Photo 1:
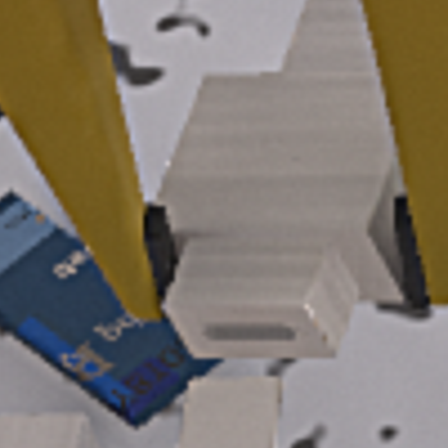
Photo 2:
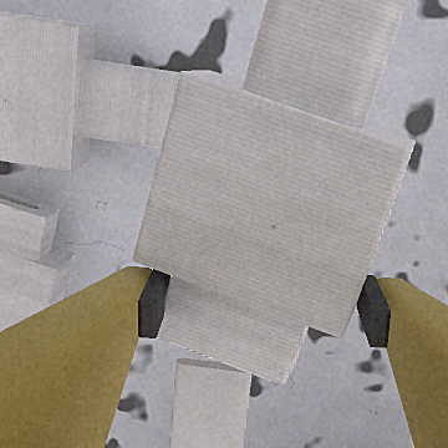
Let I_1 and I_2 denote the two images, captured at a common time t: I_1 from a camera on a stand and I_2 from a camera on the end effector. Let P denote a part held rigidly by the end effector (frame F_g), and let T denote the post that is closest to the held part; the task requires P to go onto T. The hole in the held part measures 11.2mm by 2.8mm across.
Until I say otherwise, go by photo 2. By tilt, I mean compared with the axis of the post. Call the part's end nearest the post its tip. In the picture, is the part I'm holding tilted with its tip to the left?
Yes

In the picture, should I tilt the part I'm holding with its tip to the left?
No

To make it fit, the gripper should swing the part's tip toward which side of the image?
Right

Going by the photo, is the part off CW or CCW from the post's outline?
It's off 9.3° CW.

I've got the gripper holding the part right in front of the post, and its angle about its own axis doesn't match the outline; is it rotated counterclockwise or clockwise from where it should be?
It's rotated 9.3° clockwise from where it should be.

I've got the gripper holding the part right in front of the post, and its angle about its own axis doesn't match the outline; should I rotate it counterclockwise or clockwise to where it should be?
Rotate it 9.3° counterclockwise.

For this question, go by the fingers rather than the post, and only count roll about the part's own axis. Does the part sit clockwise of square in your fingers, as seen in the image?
Yes

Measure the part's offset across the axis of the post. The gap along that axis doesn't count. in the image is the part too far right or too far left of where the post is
too far right

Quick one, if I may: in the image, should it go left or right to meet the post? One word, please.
left

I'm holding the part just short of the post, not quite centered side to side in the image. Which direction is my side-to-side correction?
Leftward.

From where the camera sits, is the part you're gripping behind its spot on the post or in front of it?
In front

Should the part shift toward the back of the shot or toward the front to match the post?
Toward the back

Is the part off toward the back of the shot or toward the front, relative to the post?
Toward the front
